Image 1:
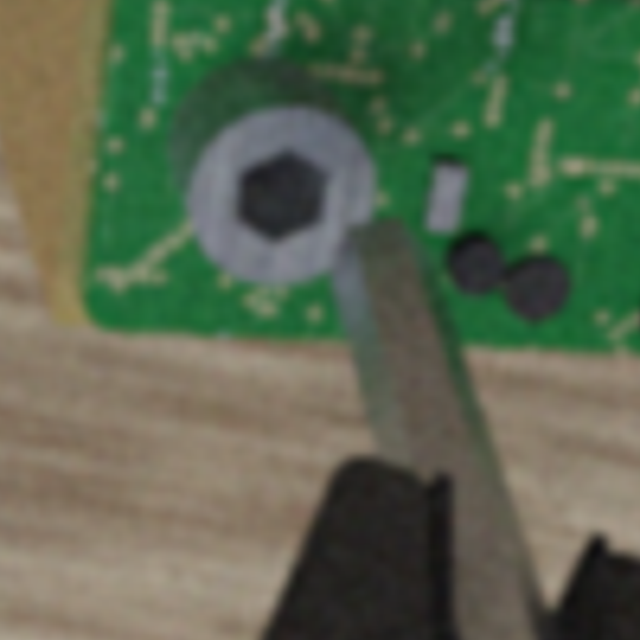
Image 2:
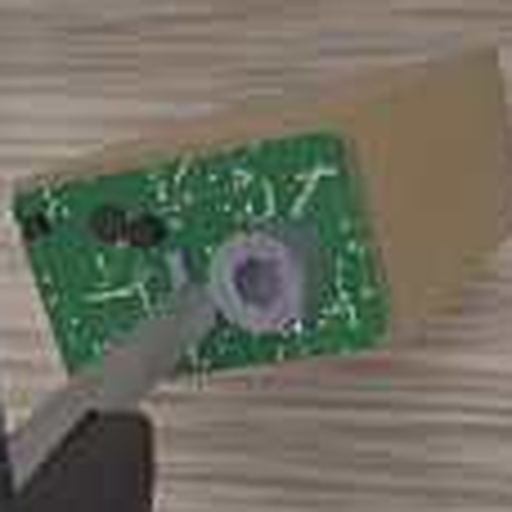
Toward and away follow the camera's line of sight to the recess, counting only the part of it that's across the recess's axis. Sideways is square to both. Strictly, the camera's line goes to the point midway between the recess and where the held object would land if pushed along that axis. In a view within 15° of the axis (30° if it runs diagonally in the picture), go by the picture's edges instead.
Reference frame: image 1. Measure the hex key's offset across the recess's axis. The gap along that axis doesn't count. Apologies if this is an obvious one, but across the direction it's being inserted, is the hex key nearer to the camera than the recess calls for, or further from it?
further
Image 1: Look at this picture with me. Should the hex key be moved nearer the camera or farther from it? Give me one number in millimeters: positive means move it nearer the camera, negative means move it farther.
+4 mm
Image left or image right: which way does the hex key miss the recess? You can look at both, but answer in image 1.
Image right
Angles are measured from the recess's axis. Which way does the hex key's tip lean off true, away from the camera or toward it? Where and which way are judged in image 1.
Away
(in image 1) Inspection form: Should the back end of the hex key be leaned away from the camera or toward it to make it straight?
The back end should be leaned 6° away from the camera.
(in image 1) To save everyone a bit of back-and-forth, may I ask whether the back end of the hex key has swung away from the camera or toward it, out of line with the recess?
Toward
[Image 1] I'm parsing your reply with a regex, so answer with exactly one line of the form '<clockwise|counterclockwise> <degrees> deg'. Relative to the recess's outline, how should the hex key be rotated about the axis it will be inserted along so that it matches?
counterclockwise 13 deg
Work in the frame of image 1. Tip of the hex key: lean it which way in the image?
Left
